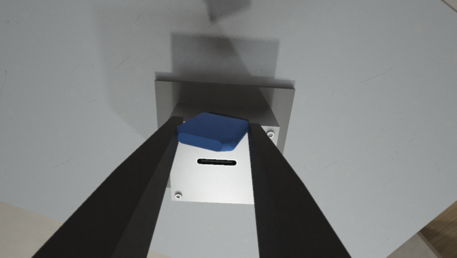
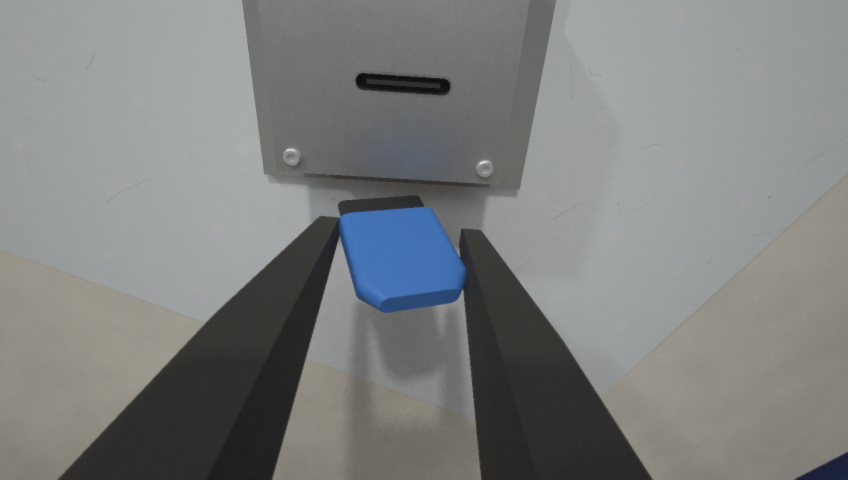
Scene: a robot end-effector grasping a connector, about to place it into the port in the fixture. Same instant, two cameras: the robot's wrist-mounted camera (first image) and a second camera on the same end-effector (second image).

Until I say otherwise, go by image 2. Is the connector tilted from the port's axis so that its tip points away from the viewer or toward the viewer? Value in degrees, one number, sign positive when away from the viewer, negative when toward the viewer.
-5
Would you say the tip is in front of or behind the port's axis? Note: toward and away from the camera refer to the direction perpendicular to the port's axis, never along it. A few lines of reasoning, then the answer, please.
Image 2: tip at [379, 202], port at [403, 84]
Image 1: tip at [228, 118], port at [216, 162]
Let g be the gap along the axis, d the offset away from image 2's camera, and s the offset to the right in image 2
s ≈ -0.6 mm
In image 2 it looks 36.5 mm out along the axis: 0.21 g + 0.98 d + 0.01 s = 36.5
In image 1 it looks -26.5 mm out along the axis: 0.56 g - 0.82 d - 0.11 s = -26.5
Solving: g = 5.4 mm, d = 36.1 mm
Answer: Behind
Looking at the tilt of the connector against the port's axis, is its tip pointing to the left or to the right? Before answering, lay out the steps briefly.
Tip at [379, 202]
30 mm back along its center line: [405, 264]
If it were straight, that would be at [370, 253]
The difference has a component of 36.9 px to the right
At about 3.77 px/mm, that's 36.9 / 3.77 = 9.8 mm
Its back end leans asin(9.8 / 30) = 19° that way, so its tip points to the left
Answer: Left
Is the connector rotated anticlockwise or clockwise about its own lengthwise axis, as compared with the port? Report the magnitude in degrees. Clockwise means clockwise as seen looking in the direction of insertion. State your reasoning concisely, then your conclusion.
Across its tip, its midline runs from [338, 205] to [419, 199]
Matched to the port, that would run from [338, 207] to [419, 198]
So it's rolled about 2° clockwise
Answer: Clockwise, 2°
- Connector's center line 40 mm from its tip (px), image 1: [202, 139]
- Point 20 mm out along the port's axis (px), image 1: [215, 180]
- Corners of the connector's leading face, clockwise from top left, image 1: [208, 111], [250, 119], [249, 126], [208, 117]
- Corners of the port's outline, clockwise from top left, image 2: [356, 72], [450, 78], [448, 95], [356, 89]
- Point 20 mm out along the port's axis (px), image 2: [400, 101]
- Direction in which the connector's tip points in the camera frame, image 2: [-0.30, -0.61, 0.73]
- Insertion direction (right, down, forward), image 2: [0.00, -0.51, 0.86]
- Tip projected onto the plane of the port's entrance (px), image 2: [381, 195]
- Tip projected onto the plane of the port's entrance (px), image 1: [228, 115]
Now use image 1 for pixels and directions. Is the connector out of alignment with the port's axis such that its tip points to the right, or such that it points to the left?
Right
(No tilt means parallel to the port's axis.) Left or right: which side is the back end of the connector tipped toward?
Left
